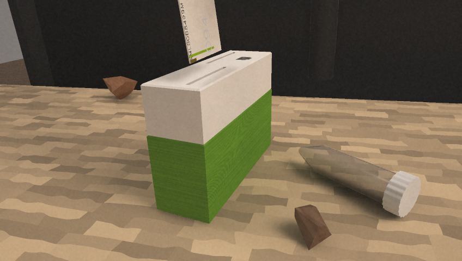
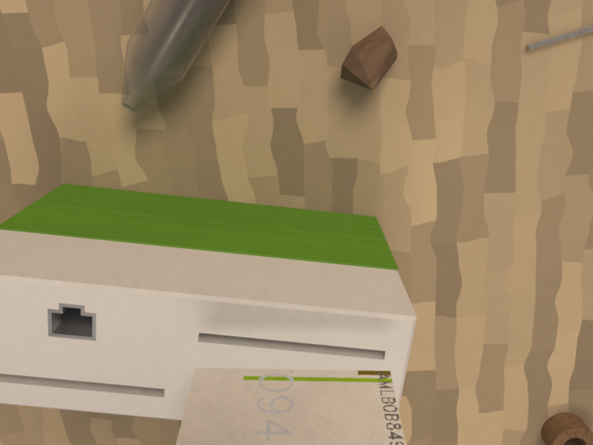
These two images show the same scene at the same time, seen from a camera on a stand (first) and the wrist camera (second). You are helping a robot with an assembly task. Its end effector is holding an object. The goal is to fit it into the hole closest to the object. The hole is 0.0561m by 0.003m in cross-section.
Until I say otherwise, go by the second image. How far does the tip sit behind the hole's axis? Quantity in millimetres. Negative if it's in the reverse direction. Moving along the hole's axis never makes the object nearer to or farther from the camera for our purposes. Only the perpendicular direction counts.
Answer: 0
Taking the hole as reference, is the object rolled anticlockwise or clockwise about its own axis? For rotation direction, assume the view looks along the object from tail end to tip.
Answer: Anticlockwise
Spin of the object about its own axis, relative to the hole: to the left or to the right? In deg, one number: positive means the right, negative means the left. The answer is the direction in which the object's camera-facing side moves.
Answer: -5
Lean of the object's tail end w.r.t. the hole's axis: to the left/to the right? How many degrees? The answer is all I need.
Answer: 0°
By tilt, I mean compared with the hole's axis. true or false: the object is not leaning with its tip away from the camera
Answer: true
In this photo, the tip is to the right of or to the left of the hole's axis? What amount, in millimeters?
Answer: 0 mm
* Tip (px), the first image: [207, 56]
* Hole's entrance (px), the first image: [208, 74]
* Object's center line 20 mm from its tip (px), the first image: [202, 25]
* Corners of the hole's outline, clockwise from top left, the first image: [185, 84], [223, 66], [226, 67], [189, 84]
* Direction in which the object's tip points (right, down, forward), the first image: [0.14, 0.93, 0.34]
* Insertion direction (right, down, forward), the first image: [0.03, 0.92, 0.39]
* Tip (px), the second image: [292, 370]
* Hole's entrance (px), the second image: [292, 346]
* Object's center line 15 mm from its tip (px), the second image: [292, 408]
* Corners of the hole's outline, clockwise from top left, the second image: [198, 332], [385, 351], [384, 359], [198, 341]
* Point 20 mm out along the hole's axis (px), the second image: [291, 385]
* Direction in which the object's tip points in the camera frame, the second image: [0.01, -0.42, 0.91]
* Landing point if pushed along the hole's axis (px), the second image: [293, 345]
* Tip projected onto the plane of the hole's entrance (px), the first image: [208, 75]
